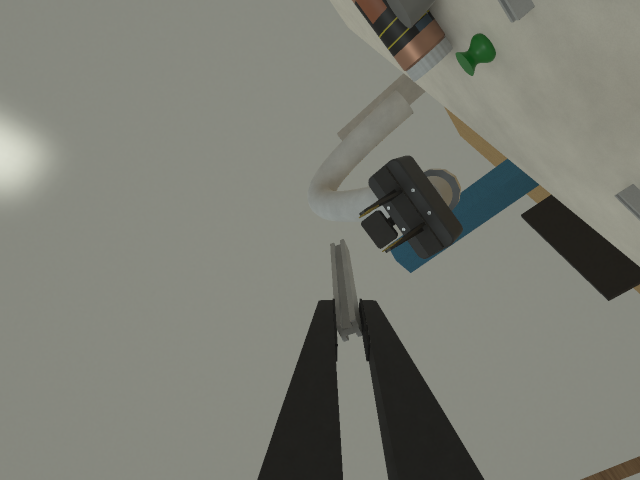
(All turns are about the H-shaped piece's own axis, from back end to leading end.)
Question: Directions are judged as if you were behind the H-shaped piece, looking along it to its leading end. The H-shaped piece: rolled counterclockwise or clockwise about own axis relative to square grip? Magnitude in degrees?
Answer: Counterclockwise, 23.5°
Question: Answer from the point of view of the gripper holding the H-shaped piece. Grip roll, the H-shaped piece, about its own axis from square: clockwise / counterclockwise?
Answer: Counterclockwise
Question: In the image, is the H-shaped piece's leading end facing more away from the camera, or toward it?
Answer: Away
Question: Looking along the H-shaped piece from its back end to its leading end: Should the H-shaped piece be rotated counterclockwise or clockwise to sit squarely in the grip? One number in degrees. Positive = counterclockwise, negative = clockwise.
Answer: -23.5
